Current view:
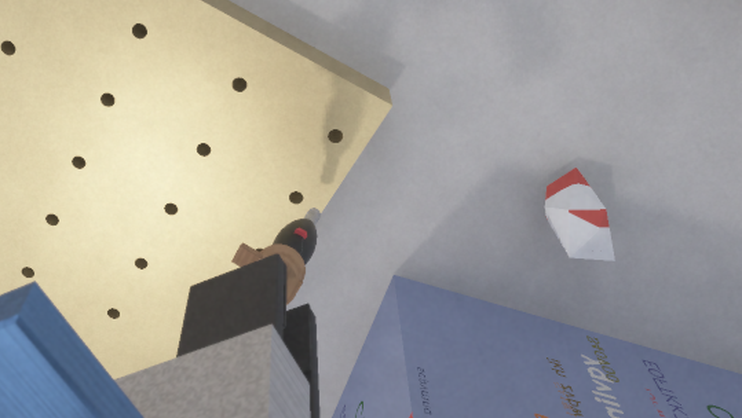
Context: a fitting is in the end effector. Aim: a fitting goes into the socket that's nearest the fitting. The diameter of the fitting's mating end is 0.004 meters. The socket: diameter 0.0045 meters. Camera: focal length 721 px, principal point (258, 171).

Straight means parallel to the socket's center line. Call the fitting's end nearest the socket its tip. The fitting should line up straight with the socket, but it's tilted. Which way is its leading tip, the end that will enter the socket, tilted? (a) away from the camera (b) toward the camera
a
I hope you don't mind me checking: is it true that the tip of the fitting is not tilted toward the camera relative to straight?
Yes
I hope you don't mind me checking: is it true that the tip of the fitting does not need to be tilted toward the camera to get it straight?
No
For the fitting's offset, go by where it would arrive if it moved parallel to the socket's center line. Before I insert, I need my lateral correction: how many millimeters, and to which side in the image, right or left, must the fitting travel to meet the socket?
5.8 mm, left
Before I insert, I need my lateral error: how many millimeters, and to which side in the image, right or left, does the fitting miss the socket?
5.8 mm, right
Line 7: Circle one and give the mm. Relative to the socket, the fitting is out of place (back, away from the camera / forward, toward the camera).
Forward, toward the camera, 1.3 mm
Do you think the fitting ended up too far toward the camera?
Yes
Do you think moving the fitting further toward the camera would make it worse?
Yes
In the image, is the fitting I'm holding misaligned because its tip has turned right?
Yes
